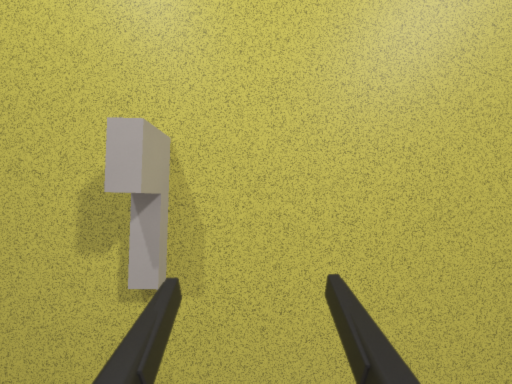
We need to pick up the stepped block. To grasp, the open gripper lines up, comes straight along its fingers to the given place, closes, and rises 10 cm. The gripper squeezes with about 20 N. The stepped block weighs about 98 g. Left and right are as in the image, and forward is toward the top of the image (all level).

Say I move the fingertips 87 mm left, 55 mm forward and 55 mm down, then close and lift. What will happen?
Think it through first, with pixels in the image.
Open fingertips: (78, 174) and (173, 173)
Their height above the table: 59 mm
Way in: clear.
Between the pads: nothing. They close 4 mm short of it.
Answer: The fingers miss it, and close on air.
